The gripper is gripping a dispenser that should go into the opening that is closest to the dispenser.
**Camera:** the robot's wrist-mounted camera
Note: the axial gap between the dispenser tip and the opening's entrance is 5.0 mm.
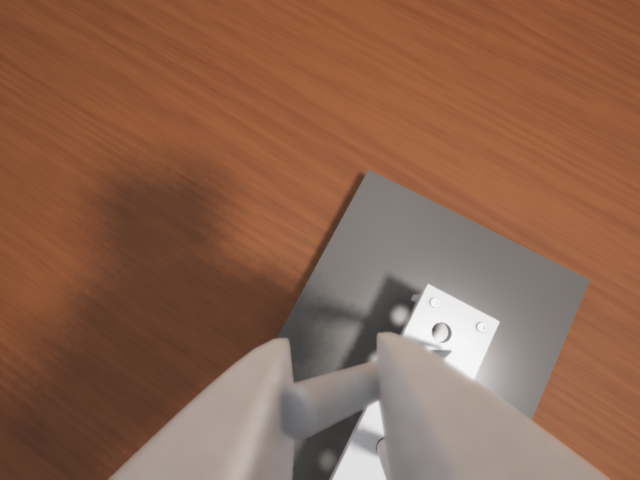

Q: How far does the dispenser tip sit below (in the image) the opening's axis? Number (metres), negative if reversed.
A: 0.006

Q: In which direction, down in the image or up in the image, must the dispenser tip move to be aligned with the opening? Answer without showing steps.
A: up

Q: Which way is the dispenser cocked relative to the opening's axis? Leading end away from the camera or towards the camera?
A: away

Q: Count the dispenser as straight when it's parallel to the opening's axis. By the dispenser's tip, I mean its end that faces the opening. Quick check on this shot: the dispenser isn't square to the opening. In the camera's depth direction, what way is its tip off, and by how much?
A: Away from the camera, 30°

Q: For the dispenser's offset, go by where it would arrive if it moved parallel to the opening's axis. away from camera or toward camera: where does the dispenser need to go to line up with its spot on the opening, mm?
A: toward camera, 3 mm

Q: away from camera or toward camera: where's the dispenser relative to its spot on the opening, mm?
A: away from camera, 3 mm

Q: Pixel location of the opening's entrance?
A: (441, 332)

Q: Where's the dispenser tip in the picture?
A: (450, 351)

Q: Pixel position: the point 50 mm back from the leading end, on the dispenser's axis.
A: (404, 369)

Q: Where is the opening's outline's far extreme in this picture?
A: (451, 335)

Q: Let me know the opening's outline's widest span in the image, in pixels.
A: 21 px

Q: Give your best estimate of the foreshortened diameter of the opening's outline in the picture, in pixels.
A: 20 px

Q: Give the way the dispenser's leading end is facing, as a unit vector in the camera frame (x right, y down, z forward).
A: [0.54, 0.16, 0.83]

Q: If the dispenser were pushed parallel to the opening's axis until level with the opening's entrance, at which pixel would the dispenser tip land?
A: (445, 349)

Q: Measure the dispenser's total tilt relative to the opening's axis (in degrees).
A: 31°
